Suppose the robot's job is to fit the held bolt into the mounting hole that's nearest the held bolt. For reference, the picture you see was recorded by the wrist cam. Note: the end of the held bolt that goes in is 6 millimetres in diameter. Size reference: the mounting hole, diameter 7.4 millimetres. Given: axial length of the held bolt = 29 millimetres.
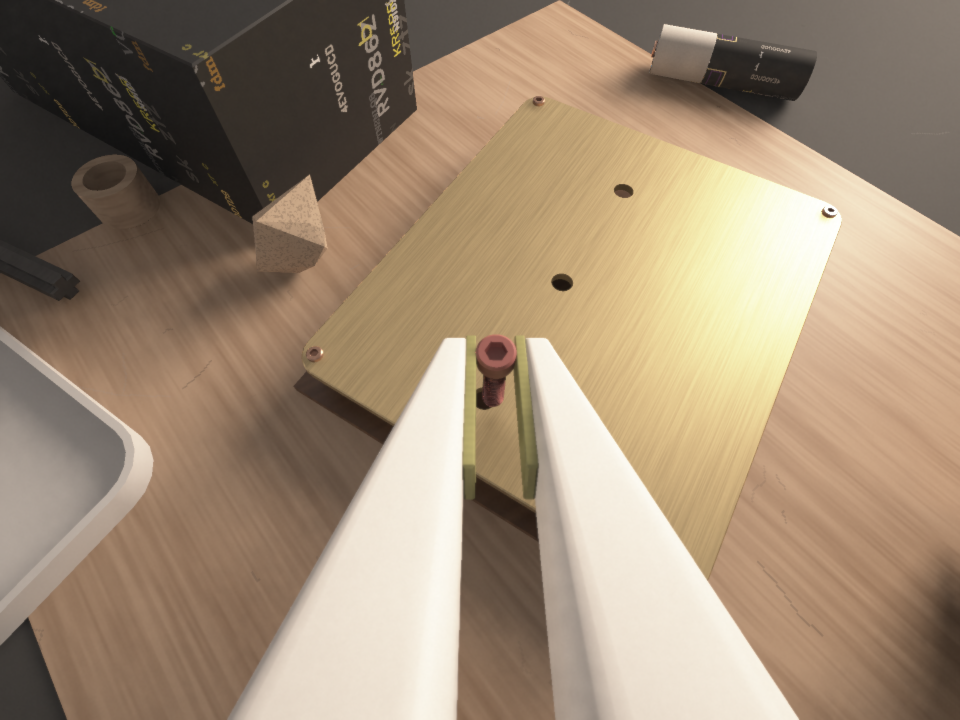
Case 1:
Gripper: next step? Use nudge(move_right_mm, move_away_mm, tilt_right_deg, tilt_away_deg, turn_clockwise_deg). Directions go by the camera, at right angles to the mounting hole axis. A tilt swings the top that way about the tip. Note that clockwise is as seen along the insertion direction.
nudge(-2.5, 3.8, 0, 3, 0)
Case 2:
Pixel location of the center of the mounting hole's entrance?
(484, 398)
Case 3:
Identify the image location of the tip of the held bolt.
(493, 397)
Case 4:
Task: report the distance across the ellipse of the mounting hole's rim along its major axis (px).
25
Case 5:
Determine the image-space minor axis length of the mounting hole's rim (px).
23
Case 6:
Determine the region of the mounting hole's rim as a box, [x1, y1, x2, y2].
[471, 387, 496, 409]
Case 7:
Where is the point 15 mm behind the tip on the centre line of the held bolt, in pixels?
(494, 375)
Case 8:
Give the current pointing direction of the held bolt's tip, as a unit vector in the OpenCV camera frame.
[0.00, 0.43, 0.90]
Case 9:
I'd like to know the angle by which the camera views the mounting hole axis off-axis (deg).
24.4
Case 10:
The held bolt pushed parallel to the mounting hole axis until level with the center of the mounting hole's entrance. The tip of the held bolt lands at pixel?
(492, 410)
